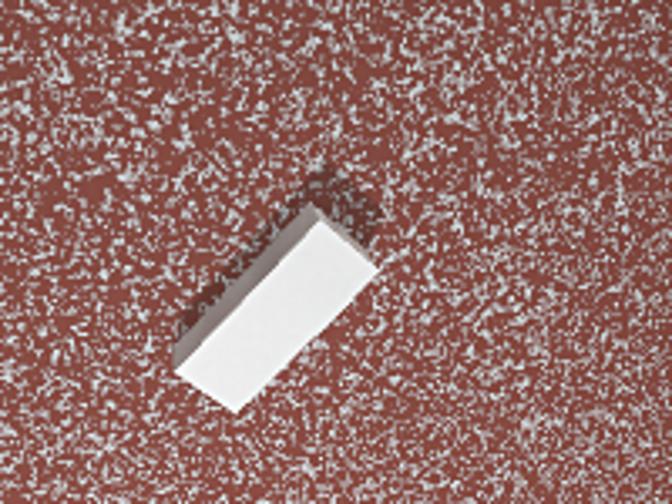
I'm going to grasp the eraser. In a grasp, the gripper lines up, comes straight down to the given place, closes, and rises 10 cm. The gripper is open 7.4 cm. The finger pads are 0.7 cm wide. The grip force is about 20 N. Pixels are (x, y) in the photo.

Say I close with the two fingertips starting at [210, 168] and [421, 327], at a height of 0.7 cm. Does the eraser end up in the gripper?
Yes
